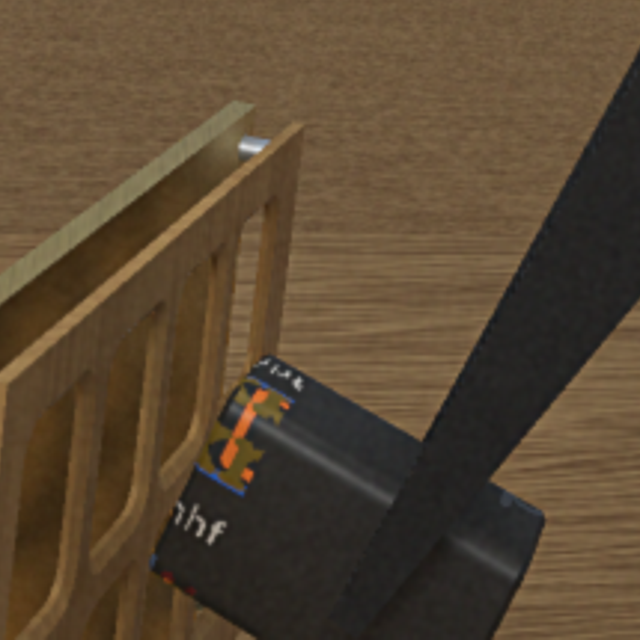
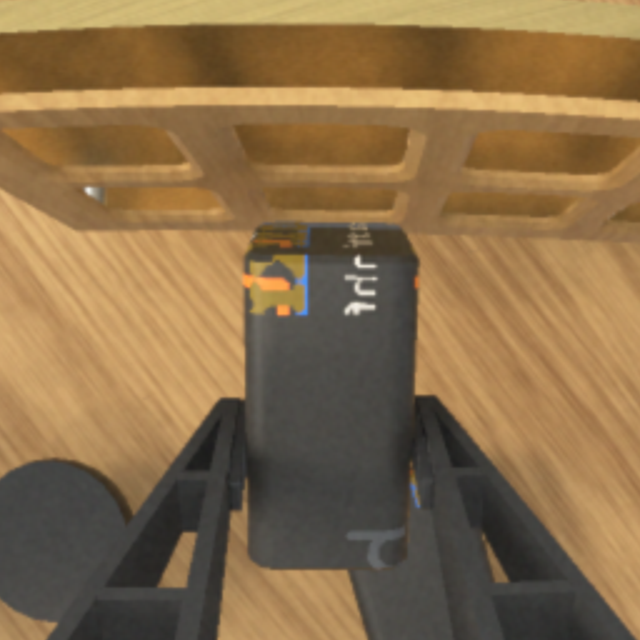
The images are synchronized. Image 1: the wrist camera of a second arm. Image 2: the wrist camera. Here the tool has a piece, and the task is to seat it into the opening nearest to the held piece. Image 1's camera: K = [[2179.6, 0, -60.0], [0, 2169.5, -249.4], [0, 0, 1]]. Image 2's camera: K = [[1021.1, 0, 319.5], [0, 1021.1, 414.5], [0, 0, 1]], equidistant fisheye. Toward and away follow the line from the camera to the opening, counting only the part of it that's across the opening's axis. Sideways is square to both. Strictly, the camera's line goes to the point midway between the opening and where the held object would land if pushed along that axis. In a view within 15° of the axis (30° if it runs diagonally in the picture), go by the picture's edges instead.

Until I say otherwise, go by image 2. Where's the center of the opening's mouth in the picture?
(322, 156)

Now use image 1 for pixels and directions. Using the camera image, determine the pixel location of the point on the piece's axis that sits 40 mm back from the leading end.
(455, 608)

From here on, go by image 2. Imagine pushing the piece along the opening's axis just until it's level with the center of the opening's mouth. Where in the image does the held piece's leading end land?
(332, 158)

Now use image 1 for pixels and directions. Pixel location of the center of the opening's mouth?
(129, 434)

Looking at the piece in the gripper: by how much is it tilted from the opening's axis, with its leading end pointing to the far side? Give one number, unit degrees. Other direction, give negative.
-7.4

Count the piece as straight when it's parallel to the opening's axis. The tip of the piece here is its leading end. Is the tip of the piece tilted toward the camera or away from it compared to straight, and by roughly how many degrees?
Toward the camera, 7.4°

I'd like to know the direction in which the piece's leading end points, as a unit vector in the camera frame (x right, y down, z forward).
[-0.84, -0.42, 0.34]

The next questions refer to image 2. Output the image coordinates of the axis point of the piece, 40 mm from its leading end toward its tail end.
(327, 492)

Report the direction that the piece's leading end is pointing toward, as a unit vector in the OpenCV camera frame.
[0.01, -0.94, -0.33]

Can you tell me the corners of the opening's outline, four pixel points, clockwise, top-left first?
(225, 127), (413, 129), (401, 180), (250, 178)

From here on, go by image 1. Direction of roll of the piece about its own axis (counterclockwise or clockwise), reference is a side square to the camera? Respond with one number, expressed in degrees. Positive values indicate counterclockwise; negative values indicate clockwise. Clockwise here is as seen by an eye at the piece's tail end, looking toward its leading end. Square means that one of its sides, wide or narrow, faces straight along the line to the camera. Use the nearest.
24.0

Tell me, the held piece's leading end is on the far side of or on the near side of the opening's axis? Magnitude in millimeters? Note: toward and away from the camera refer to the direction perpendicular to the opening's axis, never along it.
far side, 1.7 mm

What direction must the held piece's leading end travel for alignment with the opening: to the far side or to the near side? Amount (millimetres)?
near side, 1.7 mm

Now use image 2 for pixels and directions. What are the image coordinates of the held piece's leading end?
(330, 237)

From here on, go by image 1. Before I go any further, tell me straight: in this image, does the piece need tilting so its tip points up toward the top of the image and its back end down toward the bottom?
No

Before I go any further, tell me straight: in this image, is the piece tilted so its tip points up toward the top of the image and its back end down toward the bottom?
Yes

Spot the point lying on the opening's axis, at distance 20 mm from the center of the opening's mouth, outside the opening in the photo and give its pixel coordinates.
(259, 469)

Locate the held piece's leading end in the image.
(206, 458)

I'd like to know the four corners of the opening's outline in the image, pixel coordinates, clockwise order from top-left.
(115, 355), (166, 305), (143, 508), (91, 571)

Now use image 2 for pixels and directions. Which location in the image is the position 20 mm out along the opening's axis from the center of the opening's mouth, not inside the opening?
(319, 292)

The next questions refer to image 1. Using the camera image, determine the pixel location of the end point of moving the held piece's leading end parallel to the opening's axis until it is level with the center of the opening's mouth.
(131, 438)

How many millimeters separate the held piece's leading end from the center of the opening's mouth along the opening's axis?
11.7 mm

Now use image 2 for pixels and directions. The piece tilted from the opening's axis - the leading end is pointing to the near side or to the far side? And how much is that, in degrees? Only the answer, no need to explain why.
near side, 17.6 degrees

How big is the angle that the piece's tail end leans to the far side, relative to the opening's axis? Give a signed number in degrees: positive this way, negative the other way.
17.6
